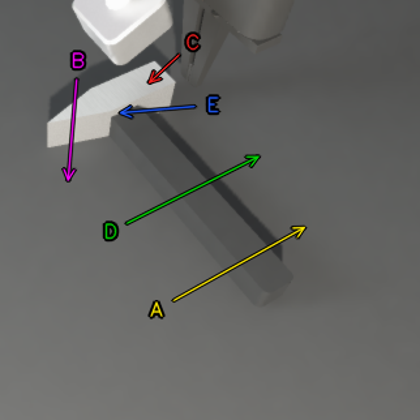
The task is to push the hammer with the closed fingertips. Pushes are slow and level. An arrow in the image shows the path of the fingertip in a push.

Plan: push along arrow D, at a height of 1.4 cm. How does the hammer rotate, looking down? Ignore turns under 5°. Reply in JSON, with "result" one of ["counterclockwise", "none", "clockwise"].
{"result": "counterclockwise"}
